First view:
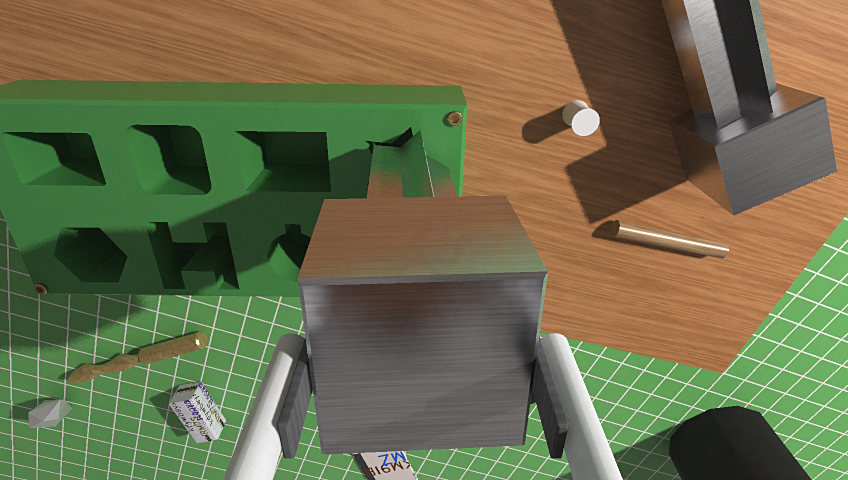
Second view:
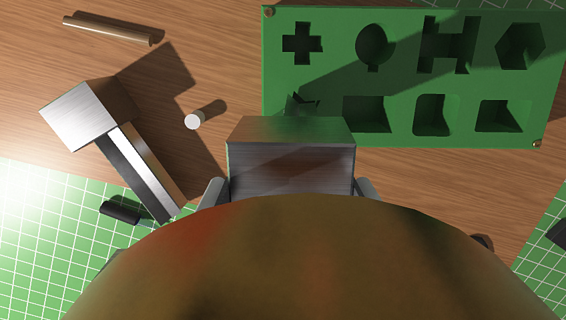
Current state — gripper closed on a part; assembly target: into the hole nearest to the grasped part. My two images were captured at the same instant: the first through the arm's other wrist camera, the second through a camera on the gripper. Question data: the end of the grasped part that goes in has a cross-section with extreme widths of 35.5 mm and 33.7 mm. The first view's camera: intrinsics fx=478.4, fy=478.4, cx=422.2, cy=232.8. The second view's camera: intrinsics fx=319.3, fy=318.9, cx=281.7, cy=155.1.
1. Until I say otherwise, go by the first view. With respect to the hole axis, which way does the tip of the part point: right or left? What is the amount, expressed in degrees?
Left, 3°
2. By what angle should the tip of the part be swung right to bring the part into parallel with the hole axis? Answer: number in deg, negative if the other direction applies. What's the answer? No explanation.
3
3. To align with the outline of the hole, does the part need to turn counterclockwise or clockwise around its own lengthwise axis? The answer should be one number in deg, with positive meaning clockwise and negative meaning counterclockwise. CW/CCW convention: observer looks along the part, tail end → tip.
1
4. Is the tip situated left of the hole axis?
No
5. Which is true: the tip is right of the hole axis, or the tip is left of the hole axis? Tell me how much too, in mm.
Right, 5 mm
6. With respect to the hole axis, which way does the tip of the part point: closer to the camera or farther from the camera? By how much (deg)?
Farther, 2°
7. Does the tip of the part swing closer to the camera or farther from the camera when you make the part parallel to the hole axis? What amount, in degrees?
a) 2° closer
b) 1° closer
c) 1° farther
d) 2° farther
a
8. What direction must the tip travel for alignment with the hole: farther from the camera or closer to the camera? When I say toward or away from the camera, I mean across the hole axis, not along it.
Farther
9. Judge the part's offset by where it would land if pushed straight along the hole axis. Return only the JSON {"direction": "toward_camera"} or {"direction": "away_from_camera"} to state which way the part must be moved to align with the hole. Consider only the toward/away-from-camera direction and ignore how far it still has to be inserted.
{"direction": "away_from_camera"}
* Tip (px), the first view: (407, 167)
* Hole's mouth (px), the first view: (398, 164)
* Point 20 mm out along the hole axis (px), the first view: (396, 179)
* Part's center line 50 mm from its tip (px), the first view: (411, 212)
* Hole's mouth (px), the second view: (300, 113)
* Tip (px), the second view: (295, 116)
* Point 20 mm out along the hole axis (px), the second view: (302, 119)
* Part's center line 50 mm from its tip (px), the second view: (293, 135)
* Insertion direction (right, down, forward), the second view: [0.00, -0.33, 0.94]
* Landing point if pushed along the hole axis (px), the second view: (294, 114)
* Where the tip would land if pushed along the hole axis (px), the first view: (408, 162)
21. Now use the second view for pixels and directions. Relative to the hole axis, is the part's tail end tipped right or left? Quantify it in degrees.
Left, 3°
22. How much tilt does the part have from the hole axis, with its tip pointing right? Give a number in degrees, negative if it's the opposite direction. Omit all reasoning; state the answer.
3
